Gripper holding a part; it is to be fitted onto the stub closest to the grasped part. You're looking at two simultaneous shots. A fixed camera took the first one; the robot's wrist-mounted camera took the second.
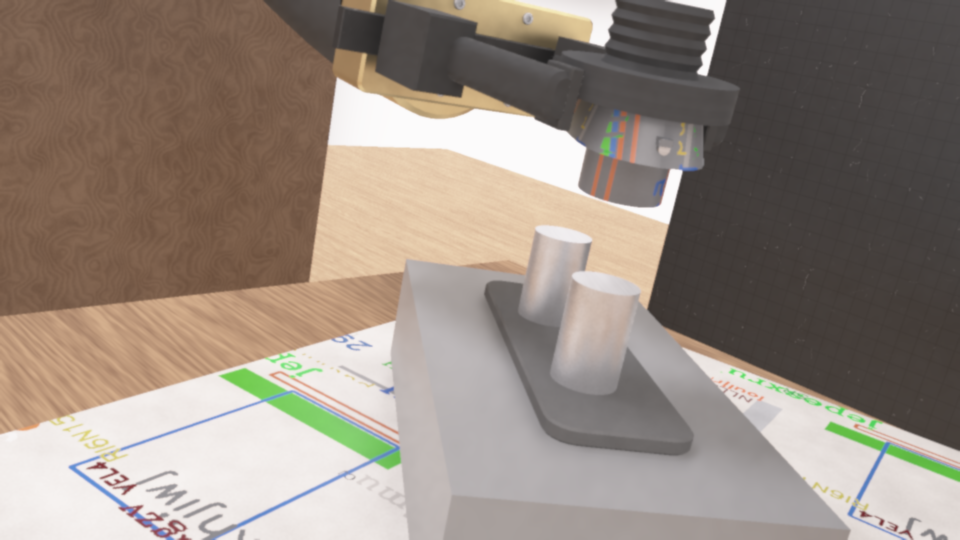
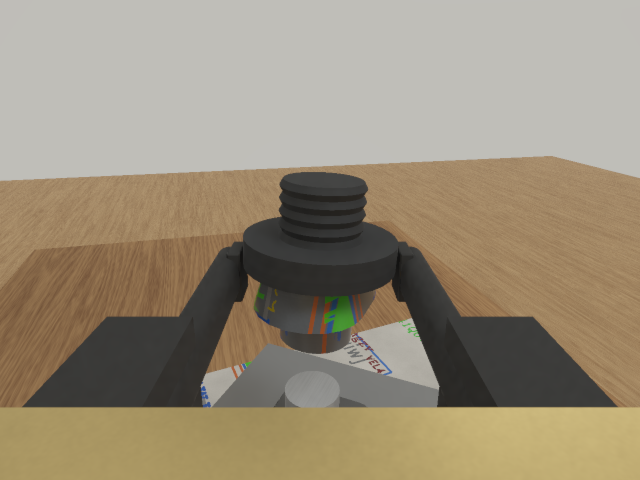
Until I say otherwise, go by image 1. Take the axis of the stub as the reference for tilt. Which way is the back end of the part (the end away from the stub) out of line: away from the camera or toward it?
Toward it
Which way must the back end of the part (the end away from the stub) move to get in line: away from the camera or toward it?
Away from the camera
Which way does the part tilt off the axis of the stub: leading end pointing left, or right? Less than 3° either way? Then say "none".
none
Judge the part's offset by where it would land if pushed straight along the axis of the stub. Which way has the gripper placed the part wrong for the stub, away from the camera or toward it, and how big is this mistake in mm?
Away from the camera, 1.6 mm.
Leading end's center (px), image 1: (619, 194)
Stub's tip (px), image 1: (606, 283)
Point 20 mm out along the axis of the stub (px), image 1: (619, 227)
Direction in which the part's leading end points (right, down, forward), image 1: [-0.18, 0.92, 0.34]
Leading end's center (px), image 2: (315, 333)
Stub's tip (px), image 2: (312, 388)
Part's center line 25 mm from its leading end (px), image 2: (318, 277)
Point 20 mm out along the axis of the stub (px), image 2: (312, 351)
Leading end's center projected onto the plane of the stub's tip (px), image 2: (314, 393)
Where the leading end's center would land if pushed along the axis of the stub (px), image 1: (598, 280)
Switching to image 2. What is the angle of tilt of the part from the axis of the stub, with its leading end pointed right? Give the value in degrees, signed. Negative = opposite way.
-2
